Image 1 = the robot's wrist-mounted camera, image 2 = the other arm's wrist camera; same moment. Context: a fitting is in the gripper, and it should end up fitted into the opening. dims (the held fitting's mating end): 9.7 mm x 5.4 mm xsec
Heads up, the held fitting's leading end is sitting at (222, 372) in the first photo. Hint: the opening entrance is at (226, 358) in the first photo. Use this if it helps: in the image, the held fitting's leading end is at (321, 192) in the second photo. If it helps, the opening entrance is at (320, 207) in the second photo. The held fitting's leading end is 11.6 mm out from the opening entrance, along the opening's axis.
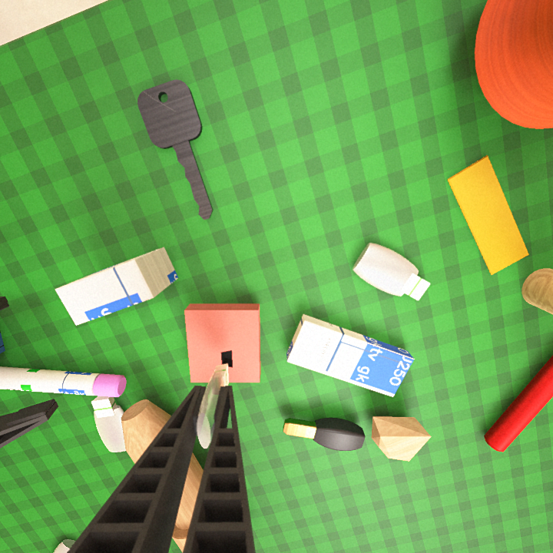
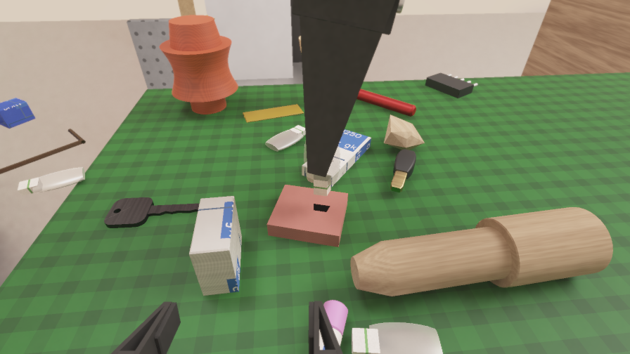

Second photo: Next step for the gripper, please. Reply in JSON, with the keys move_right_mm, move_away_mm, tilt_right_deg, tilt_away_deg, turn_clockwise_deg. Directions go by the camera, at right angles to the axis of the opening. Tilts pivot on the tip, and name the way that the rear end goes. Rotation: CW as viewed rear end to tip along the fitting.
{"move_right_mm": 0.0, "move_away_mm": 0.0, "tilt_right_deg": 0, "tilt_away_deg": 0, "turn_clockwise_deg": 0}
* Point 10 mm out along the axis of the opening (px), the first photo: (223, 370)
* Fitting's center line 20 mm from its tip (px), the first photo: (213, 401)
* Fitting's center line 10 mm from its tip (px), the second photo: (321, 178)
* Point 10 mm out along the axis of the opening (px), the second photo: (321, 194)
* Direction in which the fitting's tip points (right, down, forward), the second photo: [0.00, 0.79, 0.61]
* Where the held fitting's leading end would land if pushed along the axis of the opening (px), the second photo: (320, 207)
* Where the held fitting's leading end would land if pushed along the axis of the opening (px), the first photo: (226, 358)
